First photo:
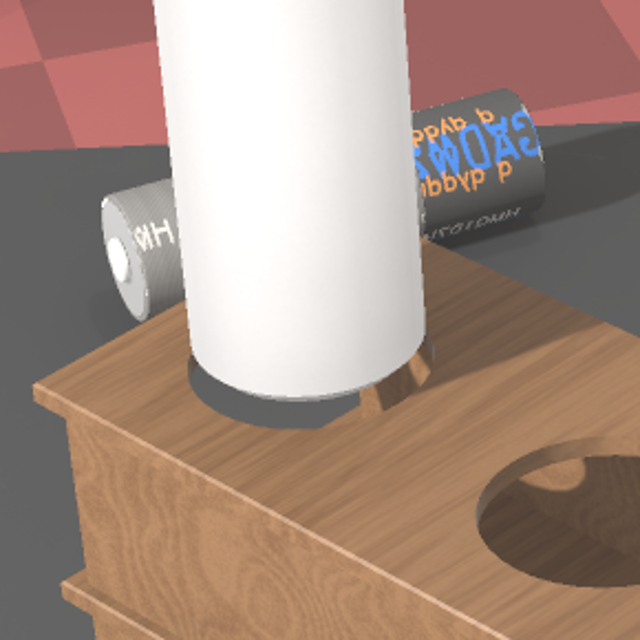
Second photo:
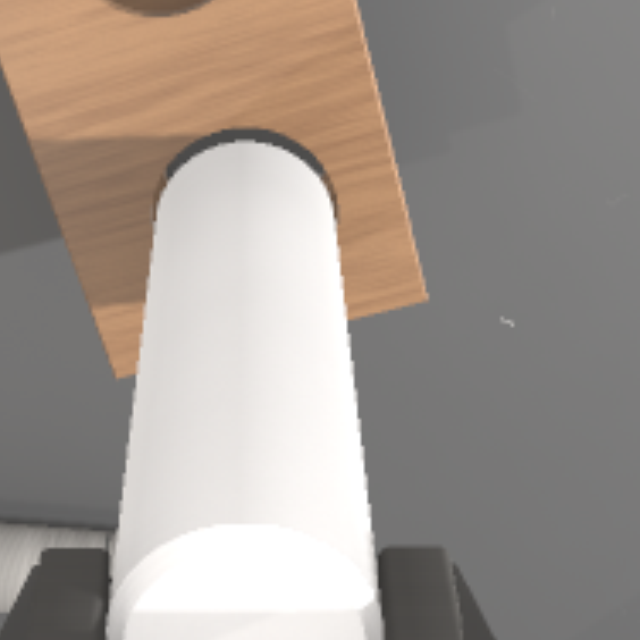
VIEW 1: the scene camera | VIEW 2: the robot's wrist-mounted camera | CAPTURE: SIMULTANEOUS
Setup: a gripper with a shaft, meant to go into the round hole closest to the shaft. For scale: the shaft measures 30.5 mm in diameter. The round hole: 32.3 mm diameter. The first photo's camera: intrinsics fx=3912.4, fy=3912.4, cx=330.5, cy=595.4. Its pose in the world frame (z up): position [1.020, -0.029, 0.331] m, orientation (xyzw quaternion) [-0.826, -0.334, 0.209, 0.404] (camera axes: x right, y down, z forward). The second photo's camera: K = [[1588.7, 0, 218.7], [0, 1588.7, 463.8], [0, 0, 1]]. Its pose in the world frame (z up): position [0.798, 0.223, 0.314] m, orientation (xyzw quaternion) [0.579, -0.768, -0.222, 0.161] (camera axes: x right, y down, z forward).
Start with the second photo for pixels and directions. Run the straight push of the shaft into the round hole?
Yes. It's lined up and straight, so push it straight in.
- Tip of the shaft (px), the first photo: (309, 345)
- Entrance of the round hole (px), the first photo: (310, 360)
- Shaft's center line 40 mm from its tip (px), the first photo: (285, 72)
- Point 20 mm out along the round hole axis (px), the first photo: (298, 228)
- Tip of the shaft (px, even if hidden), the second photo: (245, 222)
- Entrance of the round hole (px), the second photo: (245, 217)
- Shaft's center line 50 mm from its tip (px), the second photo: (244, 359)
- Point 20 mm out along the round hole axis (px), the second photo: (245, 265)
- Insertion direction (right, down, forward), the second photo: [0.01, -0.53, 0.85]
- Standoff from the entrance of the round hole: 0.23 cm
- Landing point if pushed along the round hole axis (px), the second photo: (245, 217)
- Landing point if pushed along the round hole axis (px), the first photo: (310, 360)

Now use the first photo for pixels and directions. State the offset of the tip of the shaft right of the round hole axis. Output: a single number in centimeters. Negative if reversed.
0.00
